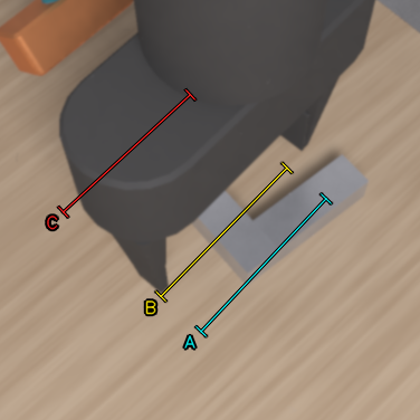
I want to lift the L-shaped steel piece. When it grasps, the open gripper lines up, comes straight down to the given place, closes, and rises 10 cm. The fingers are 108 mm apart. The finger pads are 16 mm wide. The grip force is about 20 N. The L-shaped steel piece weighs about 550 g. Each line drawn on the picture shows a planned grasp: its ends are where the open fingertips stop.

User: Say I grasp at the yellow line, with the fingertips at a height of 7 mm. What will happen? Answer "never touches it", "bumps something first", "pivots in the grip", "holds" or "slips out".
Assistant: holds
